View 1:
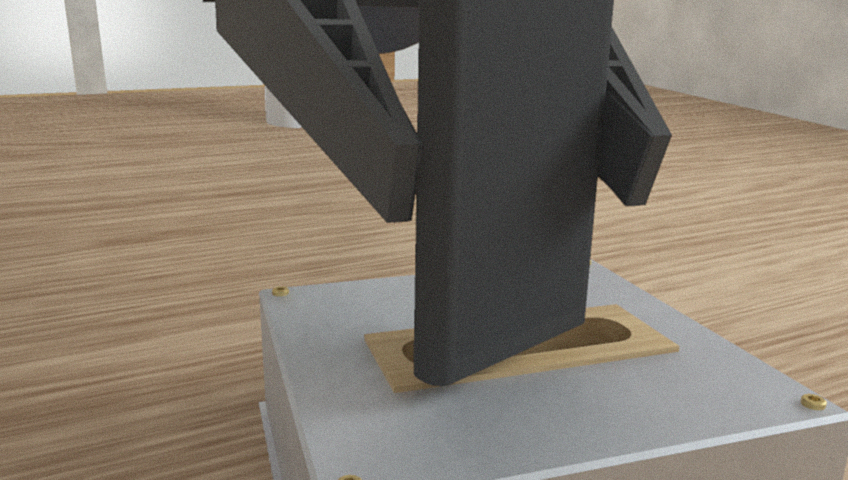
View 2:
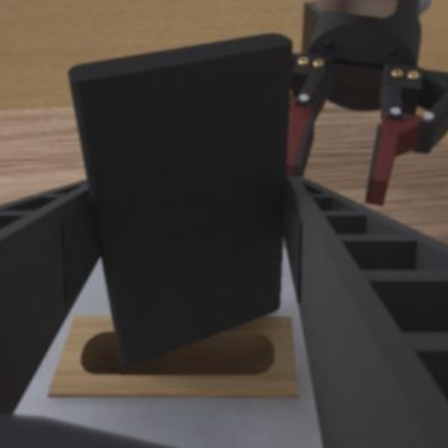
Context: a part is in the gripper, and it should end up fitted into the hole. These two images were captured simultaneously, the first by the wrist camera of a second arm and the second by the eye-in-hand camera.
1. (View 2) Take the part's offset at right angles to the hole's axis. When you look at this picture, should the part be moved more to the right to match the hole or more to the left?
left
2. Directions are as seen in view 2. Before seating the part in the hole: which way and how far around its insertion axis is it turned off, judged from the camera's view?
counterclockwise 26°
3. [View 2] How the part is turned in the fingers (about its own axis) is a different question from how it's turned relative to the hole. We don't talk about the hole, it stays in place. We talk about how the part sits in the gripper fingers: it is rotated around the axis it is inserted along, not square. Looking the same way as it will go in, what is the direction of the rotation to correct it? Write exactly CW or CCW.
CW
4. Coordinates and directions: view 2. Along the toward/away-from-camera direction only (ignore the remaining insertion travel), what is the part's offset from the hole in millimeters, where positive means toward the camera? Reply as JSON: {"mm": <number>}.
{"mm": -6.3}
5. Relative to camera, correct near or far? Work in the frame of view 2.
Near
